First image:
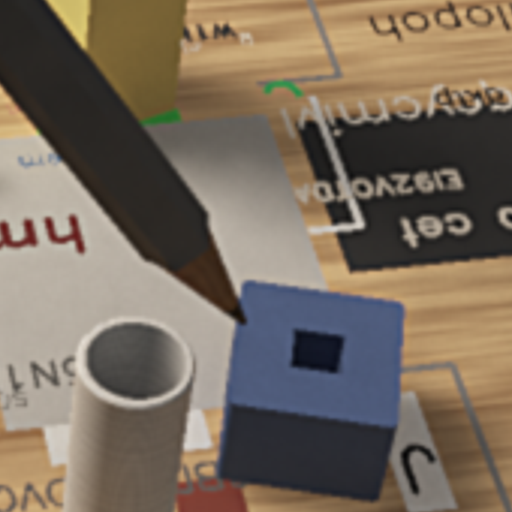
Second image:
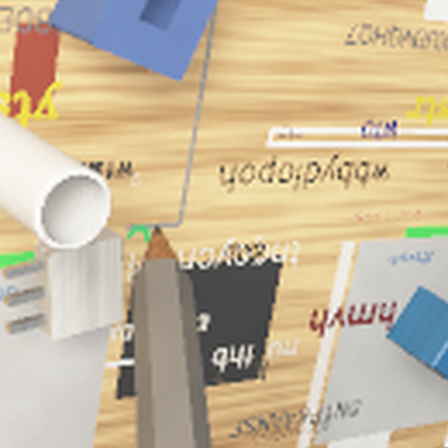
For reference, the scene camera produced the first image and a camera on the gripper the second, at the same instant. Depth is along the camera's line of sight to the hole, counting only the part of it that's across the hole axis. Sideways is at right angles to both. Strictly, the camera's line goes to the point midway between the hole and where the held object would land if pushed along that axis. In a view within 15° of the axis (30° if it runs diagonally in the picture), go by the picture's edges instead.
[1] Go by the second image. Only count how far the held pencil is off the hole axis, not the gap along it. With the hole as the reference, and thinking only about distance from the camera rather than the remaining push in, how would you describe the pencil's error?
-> Further from the camera than the target
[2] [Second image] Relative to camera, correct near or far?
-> Near
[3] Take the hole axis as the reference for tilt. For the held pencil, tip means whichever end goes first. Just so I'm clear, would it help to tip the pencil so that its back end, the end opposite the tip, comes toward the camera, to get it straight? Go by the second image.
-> No
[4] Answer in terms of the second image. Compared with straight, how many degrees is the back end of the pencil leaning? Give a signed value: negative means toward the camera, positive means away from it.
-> -24°
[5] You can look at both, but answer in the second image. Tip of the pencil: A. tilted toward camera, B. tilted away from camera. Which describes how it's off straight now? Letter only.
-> B
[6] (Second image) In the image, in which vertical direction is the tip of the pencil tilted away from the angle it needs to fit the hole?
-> Up
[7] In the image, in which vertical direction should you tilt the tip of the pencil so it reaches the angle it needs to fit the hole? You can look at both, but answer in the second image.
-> Down
